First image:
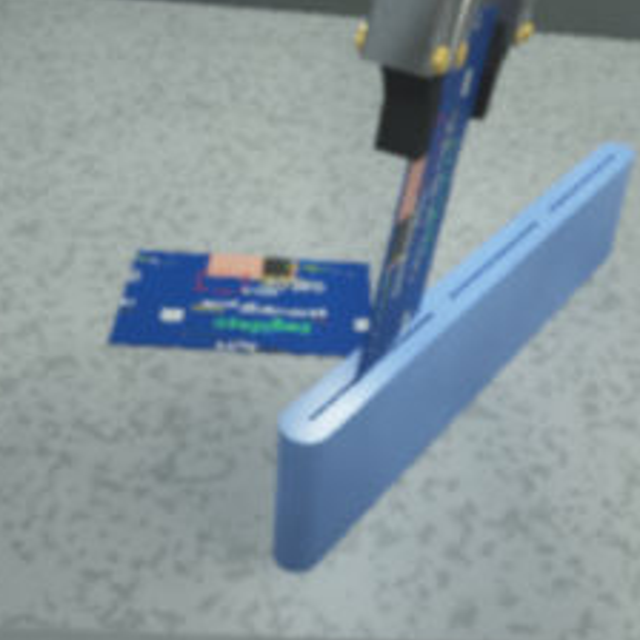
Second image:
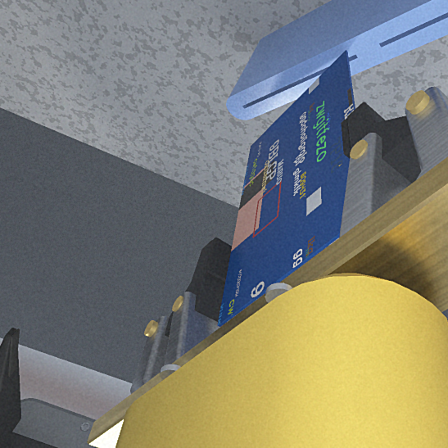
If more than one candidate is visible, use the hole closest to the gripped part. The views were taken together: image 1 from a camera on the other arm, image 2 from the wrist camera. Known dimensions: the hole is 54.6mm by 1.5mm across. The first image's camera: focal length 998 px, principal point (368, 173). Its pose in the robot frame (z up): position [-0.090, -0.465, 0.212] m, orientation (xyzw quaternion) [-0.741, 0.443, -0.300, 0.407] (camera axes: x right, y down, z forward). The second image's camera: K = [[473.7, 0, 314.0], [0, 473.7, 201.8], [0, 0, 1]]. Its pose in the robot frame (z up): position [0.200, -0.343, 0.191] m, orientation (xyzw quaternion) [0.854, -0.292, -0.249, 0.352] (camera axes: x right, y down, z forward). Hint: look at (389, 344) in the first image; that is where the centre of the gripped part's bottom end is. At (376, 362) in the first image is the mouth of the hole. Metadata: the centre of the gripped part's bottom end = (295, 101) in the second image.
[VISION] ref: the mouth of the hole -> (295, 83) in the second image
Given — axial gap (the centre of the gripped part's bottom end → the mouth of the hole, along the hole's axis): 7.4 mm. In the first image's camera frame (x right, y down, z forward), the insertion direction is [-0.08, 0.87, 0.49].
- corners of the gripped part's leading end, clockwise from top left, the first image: (414, 312), (418, 313), (358, 384), (354, 382)
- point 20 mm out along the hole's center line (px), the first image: (383, 299)
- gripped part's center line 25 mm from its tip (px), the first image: (412, 253)
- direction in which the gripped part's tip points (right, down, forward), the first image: [-0.22, 0.94, 0.26]
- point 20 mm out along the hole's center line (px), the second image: (281, 117)
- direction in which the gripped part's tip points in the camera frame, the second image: [0.00, -0.64, 0.76]
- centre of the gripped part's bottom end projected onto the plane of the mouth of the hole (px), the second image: (300, 89)
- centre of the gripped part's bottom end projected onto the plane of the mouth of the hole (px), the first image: (386, 367)

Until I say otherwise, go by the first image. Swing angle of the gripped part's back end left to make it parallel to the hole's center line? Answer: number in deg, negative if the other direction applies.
7

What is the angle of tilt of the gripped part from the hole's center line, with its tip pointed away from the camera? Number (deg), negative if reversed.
-14

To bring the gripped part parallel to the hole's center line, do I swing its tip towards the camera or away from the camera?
away

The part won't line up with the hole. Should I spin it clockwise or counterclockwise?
Spin it 15° clockwise.

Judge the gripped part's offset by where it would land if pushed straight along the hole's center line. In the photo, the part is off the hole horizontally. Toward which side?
The right side

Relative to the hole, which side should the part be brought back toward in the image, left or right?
Left

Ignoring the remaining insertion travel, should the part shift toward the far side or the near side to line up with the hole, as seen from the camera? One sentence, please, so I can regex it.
It should shift toward the far side.

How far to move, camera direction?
1.5 mm away from the camera.

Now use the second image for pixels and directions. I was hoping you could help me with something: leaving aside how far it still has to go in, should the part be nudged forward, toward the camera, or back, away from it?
forward

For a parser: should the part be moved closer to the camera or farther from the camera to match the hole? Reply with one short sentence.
It should be moved closer to the camera.

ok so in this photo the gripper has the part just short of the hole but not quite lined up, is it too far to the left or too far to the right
too far to the right
